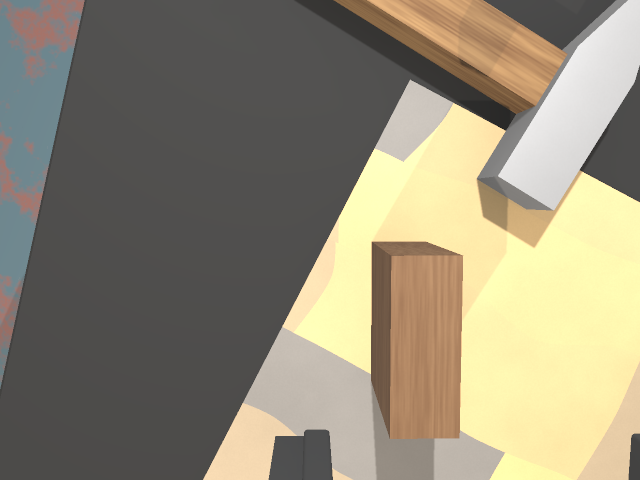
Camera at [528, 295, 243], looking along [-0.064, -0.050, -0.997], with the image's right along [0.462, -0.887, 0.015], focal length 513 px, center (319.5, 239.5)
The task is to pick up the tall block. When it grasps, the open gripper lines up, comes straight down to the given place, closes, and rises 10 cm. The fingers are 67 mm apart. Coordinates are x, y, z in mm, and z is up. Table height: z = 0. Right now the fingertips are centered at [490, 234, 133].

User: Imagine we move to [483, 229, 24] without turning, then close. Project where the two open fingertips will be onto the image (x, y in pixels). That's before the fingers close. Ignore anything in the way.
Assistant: [324, 359] and [476, 361]

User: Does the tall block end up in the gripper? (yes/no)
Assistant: yes

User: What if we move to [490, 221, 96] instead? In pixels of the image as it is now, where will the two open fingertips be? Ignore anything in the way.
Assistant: [362, 427] and [586, 430]

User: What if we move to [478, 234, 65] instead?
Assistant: [307, 401] and [494, 404]

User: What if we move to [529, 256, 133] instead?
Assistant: [319, 276] and [627, 281]

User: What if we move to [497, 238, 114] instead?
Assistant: [323, 405] and [580, 409]
